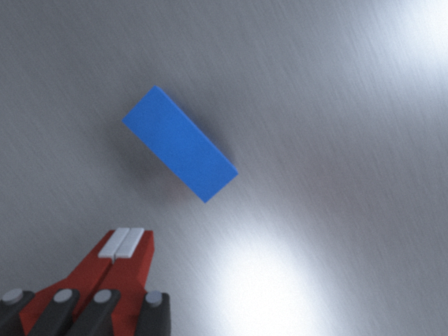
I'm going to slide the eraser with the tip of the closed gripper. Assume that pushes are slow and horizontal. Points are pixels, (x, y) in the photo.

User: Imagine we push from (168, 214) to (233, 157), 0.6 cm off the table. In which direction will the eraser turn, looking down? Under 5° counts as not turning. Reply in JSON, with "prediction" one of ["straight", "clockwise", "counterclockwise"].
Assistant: {"prediction": "counterclockwise"}
